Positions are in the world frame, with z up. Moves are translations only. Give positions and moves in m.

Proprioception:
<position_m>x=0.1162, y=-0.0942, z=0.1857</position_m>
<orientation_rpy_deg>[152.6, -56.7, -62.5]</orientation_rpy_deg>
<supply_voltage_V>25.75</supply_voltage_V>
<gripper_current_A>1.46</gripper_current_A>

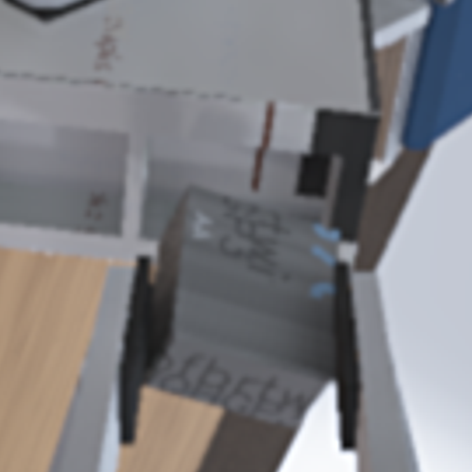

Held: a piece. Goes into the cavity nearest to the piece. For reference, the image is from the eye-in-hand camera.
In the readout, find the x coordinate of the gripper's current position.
0.1162
